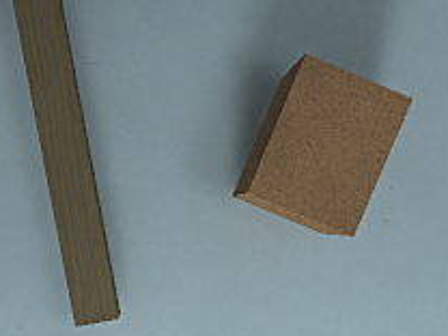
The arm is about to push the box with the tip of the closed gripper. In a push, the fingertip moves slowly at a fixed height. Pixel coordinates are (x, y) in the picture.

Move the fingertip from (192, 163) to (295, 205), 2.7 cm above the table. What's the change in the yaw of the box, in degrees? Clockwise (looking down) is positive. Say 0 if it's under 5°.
-50
